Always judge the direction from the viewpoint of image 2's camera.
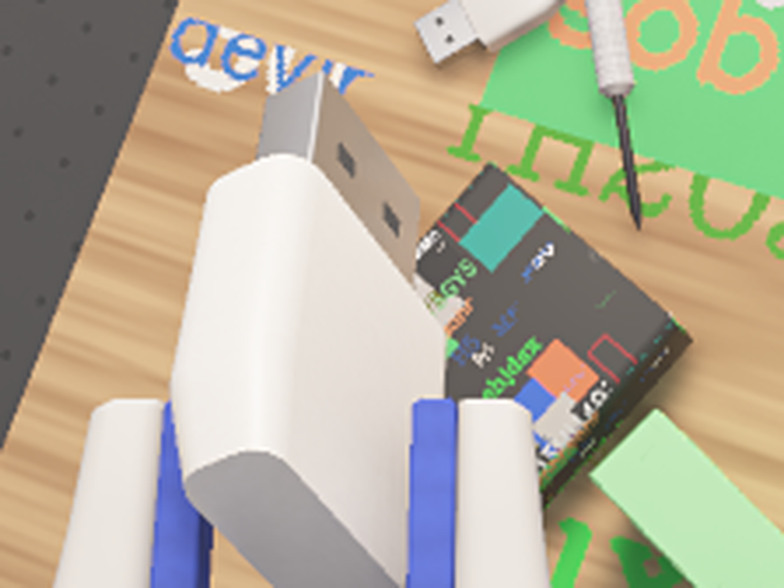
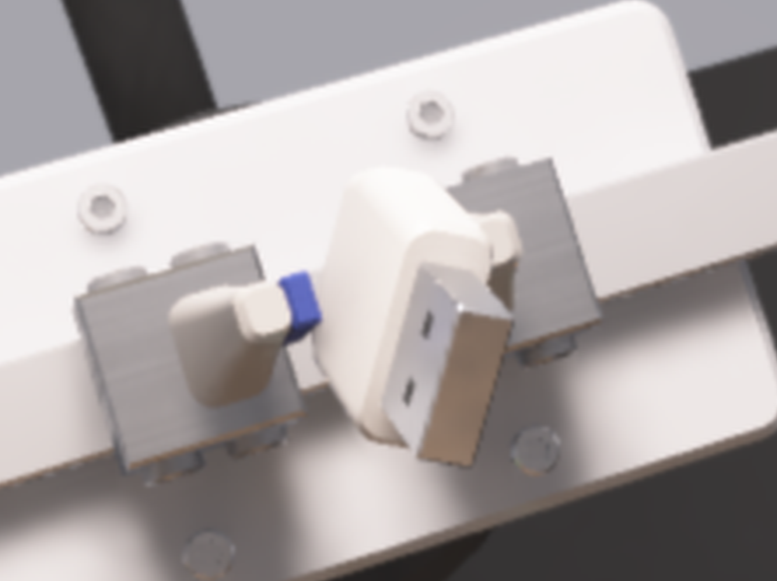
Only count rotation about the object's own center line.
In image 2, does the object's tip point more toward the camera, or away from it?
Toward
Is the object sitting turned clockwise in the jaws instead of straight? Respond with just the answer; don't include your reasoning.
Yes
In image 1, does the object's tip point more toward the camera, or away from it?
Away
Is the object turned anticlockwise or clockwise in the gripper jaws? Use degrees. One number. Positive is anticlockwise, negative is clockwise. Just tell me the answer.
-29
